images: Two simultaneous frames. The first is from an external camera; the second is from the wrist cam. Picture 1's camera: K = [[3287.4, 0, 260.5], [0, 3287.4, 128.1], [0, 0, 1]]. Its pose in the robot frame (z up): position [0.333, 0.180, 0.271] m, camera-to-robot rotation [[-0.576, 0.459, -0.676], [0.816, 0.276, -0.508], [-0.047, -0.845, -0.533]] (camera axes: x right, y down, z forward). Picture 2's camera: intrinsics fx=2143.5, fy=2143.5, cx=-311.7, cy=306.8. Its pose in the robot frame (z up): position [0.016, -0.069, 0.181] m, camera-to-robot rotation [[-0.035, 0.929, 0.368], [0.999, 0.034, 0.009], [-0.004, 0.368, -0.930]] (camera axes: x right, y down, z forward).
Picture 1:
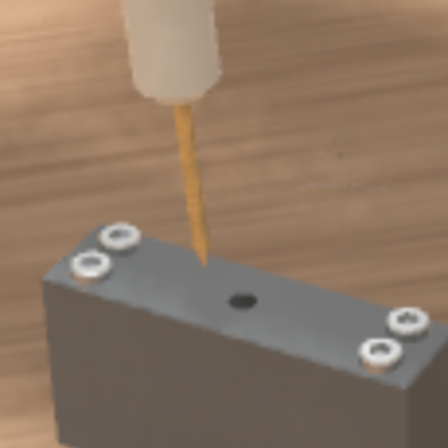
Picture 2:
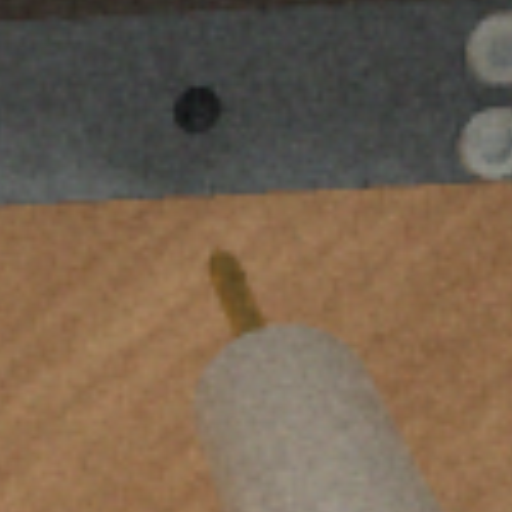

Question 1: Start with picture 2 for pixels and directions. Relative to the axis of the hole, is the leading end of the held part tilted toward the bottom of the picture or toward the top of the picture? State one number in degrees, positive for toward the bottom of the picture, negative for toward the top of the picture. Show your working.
Leading end at [216, 250]
30 mm back along its center line: [291, 426]
If it were straight, that would be at [331, 426]
The difference has a component of 0.9 px toward the bottom of the picture
At about 15.66 px/mm, that's 0.9 / 15.66 = 0.1 mm
Its rear end leans asin(0.1 / 30) = 0° that way
Answer: 0
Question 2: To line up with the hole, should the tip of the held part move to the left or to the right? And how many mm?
0.2 mm right
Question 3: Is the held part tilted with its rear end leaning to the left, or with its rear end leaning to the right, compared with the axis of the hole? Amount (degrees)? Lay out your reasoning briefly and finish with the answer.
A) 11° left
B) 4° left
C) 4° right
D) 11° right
Leading end at [216, 250]
30 mm back along its center line: [291, 426]
If it were straight, that would be at [331, 426]
The difference has a component of 39.7 px to the left
At about 17.12 px/mm, that's 39.7 / 17.12 = 2.3 mm
Its rear end leans asin(2.3 / 30) = 4° that way, so its leading end points to the right
Answer: B
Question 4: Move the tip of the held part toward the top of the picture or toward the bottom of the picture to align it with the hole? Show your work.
Leading end at [216, 250], hole at [197, 110]
Gap along the axis ≈ 9.9 mm
Pushed straight in, it lands at [186, 205]
Its miss has a component of 95.6 px toward the bottom of the picture
Scale that way ≈ 12.77 px/mm
Offset = 95.6 / 12.77 = 7.5 mm
Answer: up
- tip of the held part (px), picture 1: [204, 266]
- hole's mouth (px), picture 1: [242, 301]
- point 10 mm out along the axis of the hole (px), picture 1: [238, 236]
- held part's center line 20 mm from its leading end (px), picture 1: [184, 128]
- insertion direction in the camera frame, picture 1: [0.05, 0.84, 0.53]
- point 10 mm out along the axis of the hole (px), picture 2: [228, 150]
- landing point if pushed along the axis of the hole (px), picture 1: [209, 330]
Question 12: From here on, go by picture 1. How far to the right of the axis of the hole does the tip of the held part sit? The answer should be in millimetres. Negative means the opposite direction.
-4.5
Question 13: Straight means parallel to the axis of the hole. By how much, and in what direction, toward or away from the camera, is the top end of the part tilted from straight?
3° away from the camera
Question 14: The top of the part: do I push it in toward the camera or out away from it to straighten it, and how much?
In toward the camera, 3 degrees
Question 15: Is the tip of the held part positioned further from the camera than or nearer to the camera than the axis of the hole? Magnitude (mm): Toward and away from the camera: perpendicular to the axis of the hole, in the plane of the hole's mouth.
6.0 mm nearer
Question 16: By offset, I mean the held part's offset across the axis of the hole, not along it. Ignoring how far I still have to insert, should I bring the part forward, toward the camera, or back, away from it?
I should bring it back.
